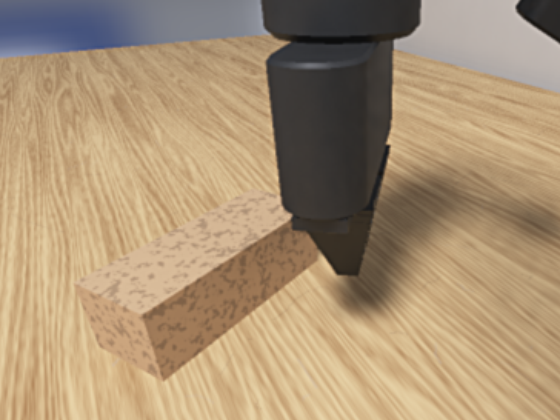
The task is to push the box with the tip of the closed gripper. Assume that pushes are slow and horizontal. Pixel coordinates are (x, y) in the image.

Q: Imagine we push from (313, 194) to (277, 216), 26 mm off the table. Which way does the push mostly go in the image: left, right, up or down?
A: left

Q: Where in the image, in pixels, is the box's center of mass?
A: (215, 269)

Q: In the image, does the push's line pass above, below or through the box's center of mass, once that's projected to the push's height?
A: Through it

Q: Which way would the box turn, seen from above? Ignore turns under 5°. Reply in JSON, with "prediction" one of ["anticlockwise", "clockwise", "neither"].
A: {"prediction": "neither"}
